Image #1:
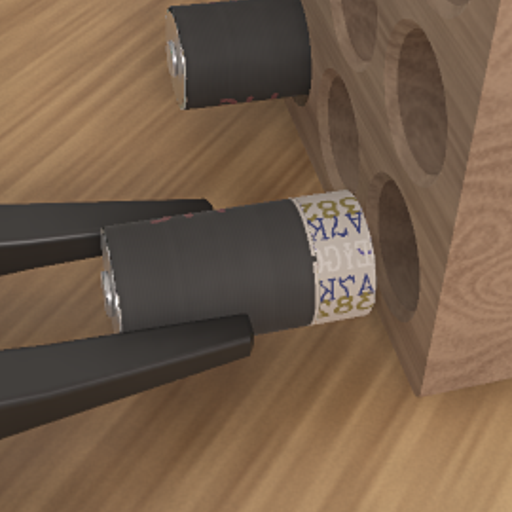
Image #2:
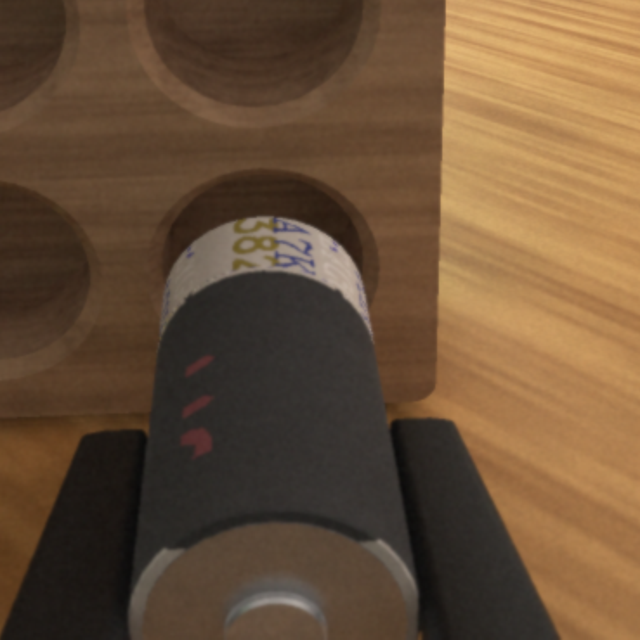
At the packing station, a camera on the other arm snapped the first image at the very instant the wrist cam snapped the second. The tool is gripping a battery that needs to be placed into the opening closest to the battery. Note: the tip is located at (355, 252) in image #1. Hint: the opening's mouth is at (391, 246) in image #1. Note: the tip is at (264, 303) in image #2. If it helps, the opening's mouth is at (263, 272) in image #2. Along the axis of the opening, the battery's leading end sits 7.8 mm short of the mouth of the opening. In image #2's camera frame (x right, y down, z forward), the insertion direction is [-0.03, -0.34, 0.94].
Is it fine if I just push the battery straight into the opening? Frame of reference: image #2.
Yes. It's lined up and straight, so slide it straight in.
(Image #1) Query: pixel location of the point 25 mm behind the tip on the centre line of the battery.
(237, 272)
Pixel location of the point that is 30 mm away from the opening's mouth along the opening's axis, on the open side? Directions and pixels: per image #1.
(251, 270)
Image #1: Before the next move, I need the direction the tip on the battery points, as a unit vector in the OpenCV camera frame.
[0.95, -0.14, 0.28]
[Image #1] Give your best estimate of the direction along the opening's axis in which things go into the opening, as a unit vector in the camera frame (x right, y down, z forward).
[0.95, -0.14, 0.28]
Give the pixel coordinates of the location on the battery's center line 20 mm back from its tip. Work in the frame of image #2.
(267, 405)
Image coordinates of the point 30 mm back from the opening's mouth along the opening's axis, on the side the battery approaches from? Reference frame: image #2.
(268, 420)
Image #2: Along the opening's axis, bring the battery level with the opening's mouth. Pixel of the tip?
(262, 270)
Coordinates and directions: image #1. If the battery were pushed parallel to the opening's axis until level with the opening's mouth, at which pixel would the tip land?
(391, 246)
